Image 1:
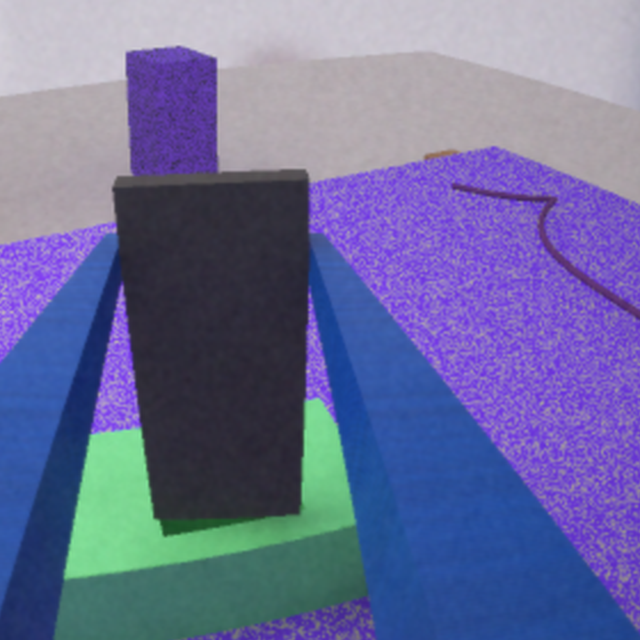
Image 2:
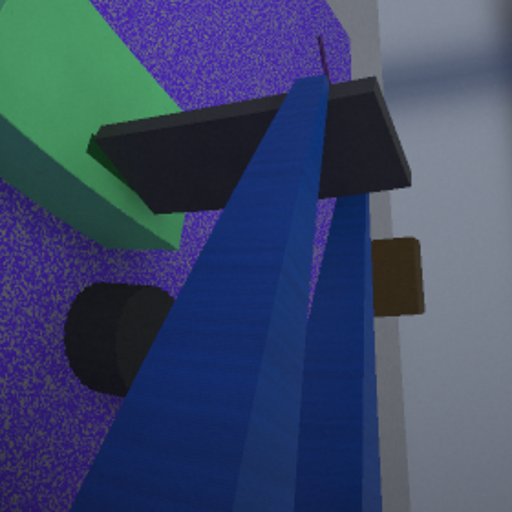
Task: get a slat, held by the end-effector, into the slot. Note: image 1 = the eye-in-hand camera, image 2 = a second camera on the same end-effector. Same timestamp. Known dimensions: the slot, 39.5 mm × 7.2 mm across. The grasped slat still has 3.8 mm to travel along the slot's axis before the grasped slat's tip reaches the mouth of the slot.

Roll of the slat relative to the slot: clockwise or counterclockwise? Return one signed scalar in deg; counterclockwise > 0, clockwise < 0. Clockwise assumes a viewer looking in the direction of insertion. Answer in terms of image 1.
-14
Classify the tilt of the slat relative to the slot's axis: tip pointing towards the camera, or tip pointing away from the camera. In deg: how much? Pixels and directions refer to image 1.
Towards, 1 deg
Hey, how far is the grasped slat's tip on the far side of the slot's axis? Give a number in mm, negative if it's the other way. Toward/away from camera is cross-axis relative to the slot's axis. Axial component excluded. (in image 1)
-1.9
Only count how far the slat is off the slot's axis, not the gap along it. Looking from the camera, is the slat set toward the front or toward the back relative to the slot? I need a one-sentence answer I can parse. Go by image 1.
It is set toward the front.
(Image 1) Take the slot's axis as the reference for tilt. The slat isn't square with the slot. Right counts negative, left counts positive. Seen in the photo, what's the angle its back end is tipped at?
2°
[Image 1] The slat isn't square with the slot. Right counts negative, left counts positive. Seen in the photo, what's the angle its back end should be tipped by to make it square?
-2°
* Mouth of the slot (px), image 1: (232, 514)
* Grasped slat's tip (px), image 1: (227, 510)
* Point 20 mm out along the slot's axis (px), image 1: (233, 463)
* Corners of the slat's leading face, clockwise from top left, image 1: (155, 503), (298, 499), (300, 515), (153, 520)
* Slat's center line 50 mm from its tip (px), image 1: (219, 359)
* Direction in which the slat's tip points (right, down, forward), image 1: [0.04, 0.93, 0.37]
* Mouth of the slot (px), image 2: (123, 172)
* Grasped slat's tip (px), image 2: (127, 172)
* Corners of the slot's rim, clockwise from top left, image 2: (92, 133), (156, 188), (152, 205), (85, 152)
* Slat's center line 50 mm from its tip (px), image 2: (254, 156)
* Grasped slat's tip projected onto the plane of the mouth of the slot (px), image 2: (119, 173)
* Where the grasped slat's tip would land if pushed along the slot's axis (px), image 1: (227, 519)
